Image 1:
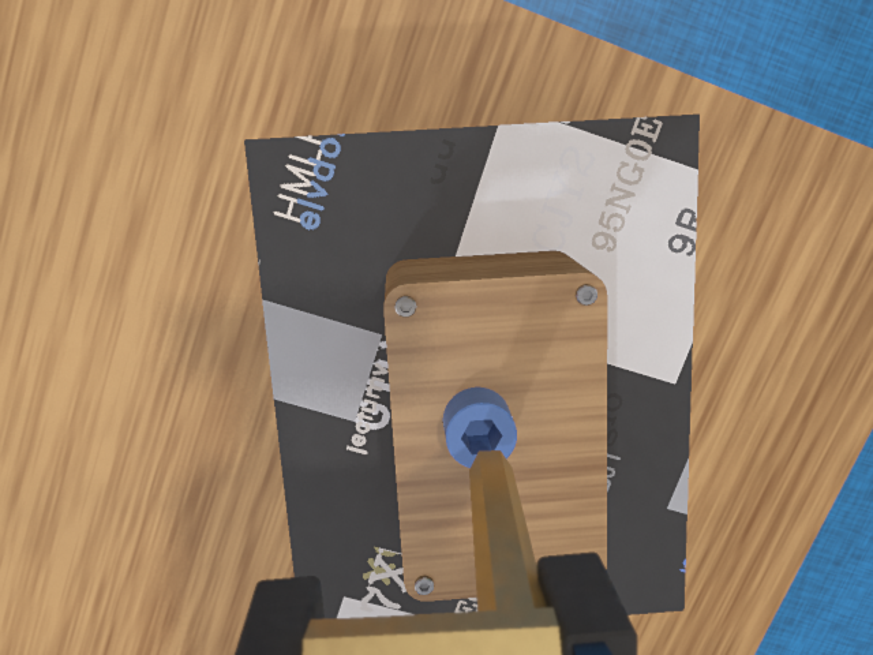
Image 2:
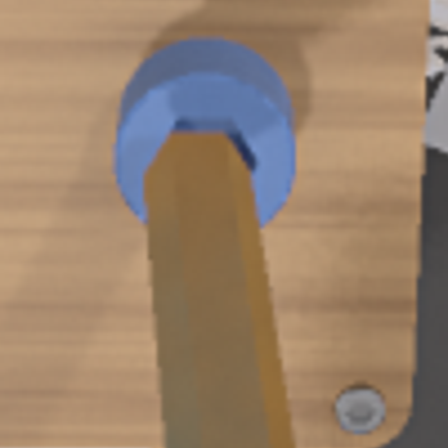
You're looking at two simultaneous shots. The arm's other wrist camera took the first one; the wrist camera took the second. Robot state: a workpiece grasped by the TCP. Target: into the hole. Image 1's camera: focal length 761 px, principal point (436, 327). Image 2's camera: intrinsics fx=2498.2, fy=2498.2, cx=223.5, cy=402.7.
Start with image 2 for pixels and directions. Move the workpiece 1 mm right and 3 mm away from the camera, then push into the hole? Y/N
No. Tilt the workpiece's rear end 4 deg left and 8 deg toward the camera, pivoting on its tip. Then make that move, and guide it straight in.
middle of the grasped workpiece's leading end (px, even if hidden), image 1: (490, 468)
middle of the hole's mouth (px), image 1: (481, 437)
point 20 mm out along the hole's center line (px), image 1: (491, 472)
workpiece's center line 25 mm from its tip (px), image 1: (496, 506)
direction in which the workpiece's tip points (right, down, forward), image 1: [0.02, -0.12, 0.99]
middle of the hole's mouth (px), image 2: (205, 162)
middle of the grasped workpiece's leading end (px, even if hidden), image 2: (196, 171)
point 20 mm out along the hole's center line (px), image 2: (203, 238)
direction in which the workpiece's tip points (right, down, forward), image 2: [-0.07, -0.54, 0.84]
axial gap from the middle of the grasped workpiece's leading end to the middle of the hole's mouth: 11 mm
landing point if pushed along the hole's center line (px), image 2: (197, 132)
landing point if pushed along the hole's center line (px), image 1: (485, 448)
